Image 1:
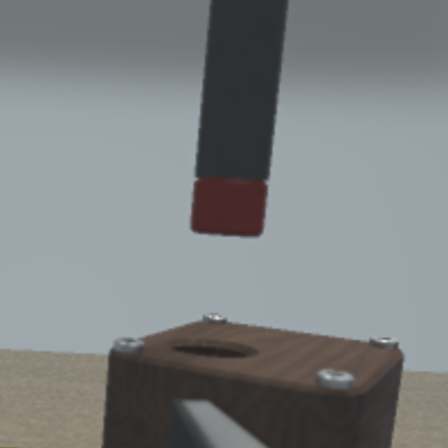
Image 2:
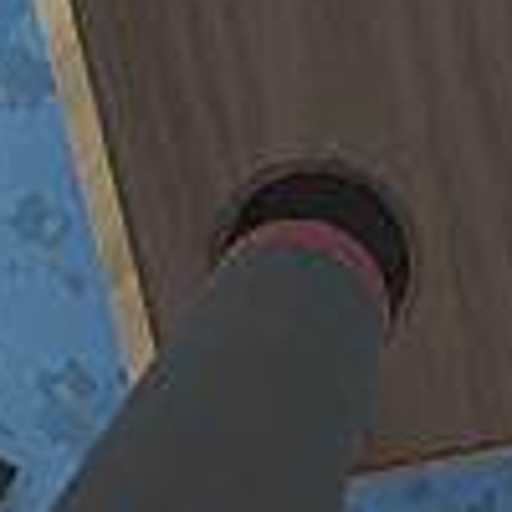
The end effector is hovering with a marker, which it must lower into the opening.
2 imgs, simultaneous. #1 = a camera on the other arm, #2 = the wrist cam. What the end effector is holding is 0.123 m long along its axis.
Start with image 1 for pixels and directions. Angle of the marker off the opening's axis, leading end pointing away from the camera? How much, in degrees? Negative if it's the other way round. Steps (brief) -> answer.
If it were straight, the marker would be seen about 87° from end-on
It's seen about 87° from end-on
Its back end leans 87 - 87 = 0°
Answer: 0

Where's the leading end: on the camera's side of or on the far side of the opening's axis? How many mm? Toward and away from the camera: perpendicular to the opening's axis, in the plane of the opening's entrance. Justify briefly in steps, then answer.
Leading end at (225, 234), opening at (210, 347)
Gap along the axis ≈ 26.2 mm
Pushed straight in, it lands at (214, 347)
Its miss has a component of 0.3 px away from the camera
Scale that way ≈ 0.77 px/mm
Offset = 0.3 / 0.77 = 0.4 mm
Answer: Far side, 0.4 mm

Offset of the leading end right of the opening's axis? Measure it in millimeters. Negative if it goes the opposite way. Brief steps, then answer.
Leading end at (225, 234), opening at (210, 347)
Gap along the axis ≈ 26.2 mm
Pushed straight in, it lands at (214, 347)
Its miss has a component of 3.9 px right
Scale that way ≈ 4.38 px/mm
Offset = 3.9 / 4.38 = 0.9 mm
Answer: +0.9
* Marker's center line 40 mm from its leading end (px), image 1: (244, 49)
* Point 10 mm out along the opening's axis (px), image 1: (214, 305)
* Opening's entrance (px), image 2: (315, 266)
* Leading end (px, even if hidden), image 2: (299, 306)
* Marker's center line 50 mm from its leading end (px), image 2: (239, 439)
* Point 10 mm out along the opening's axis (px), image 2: (307, 283)
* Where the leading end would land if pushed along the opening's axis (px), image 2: (320, 258)
